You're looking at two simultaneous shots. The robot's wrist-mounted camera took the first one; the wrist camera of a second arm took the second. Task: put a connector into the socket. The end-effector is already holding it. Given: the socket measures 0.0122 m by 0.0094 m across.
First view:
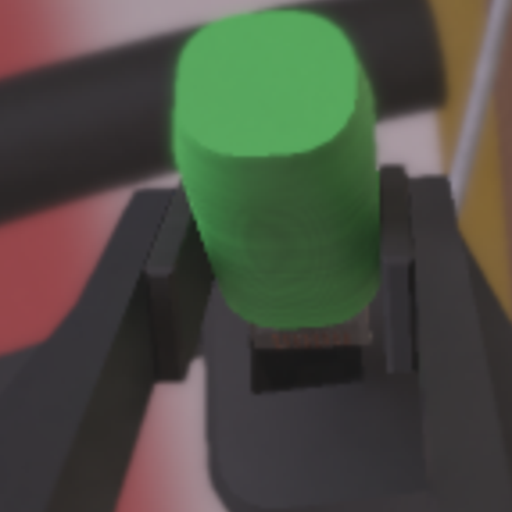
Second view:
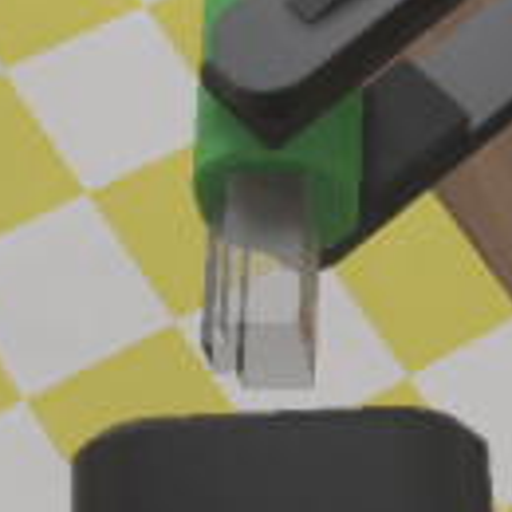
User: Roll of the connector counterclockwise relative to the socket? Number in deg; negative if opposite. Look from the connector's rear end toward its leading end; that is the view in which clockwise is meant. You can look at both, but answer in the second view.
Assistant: -3

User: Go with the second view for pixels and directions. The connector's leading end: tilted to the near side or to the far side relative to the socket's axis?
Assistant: near side

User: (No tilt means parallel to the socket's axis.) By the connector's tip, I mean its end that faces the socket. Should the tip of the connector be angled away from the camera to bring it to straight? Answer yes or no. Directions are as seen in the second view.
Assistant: yes

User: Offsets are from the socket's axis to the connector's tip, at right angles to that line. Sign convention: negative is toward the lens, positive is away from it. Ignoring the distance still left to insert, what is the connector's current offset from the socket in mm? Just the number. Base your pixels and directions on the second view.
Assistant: 2.1

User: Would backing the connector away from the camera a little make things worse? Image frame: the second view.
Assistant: Yes
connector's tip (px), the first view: [312, 317]
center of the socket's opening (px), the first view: [305, 357]
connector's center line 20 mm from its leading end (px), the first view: [296, 234]
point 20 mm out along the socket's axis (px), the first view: [276, 275]
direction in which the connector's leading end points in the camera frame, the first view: [0.03, 0.45, 0.89]
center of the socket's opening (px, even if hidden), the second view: [269, 458]
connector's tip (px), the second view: [268, 360]
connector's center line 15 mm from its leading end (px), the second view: [275, 209]
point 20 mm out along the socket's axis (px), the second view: [263, 241]
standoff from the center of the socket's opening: 9.9 mm
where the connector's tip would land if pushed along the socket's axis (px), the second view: [271, 467]
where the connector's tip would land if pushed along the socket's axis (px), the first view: [325, 355]
